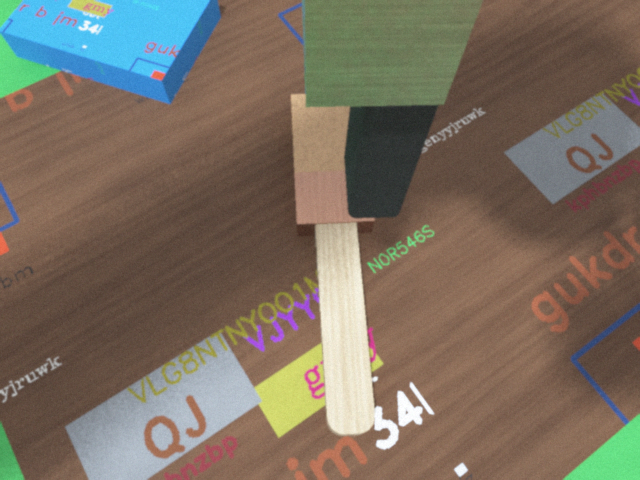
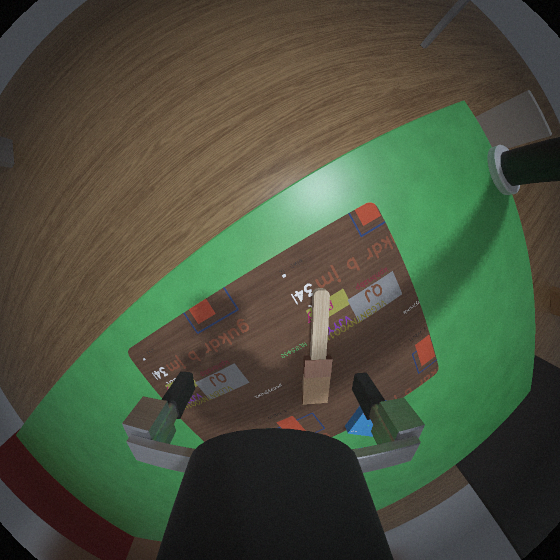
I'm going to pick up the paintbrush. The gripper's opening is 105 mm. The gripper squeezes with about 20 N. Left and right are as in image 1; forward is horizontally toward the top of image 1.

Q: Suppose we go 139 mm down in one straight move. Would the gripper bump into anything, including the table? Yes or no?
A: Yes
